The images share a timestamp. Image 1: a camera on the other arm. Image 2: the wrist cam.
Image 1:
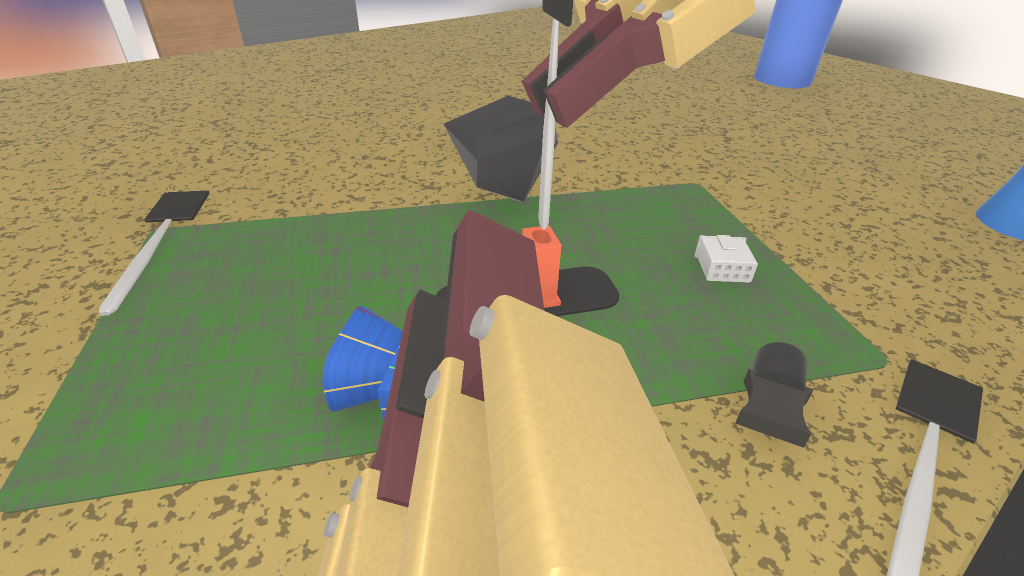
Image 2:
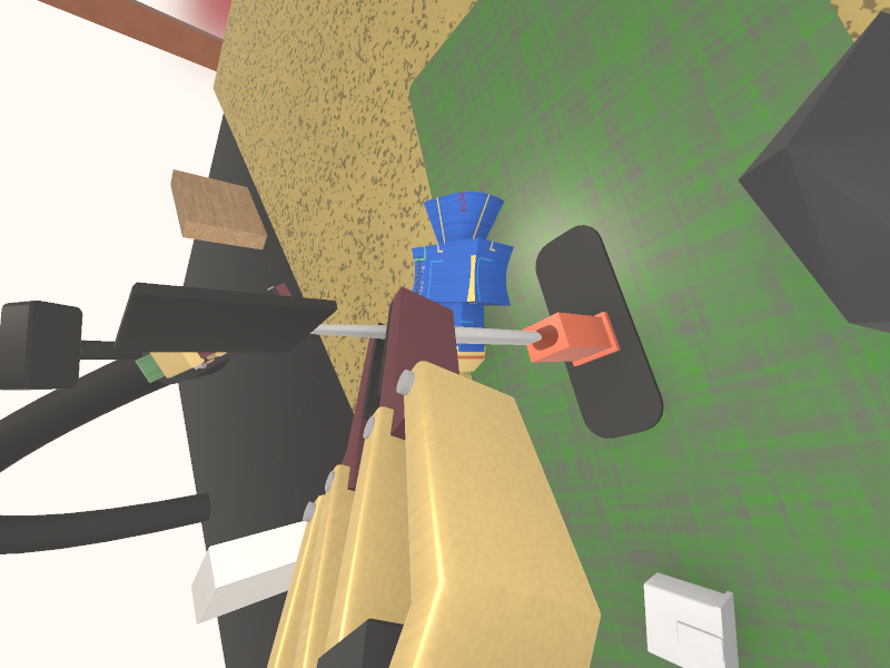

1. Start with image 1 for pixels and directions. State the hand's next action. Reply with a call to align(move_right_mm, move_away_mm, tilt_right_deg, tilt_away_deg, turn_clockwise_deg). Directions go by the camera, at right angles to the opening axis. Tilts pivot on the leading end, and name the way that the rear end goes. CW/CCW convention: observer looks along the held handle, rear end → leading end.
align(-0.4, -0.2, 0, 0, 0)
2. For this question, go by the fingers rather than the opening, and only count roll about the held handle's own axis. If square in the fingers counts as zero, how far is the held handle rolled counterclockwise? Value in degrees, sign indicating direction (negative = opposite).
-21
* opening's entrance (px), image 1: (541, 236)
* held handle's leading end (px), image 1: (543, 226)
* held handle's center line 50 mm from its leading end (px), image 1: (548, 133)
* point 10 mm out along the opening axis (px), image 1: (542, 219)
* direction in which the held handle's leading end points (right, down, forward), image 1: [-0.02, 0.80, 0.60]
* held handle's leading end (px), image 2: (536, 338)
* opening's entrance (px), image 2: (544, 337)
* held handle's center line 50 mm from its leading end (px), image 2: (447, 334)
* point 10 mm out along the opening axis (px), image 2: (530, 337)
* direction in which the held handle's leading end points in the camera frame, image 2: [0.74, 0.03, 0.67]
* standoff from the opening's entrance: 5.7 mm
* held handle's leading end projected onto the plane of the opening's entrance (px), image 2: (544, 338)
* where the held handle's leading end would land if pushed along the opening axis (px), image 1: (542, 236)
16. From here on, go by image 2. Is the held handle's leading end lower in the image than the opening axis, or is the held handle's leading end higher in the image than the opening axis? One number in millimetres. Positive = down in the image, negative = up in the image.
0.4
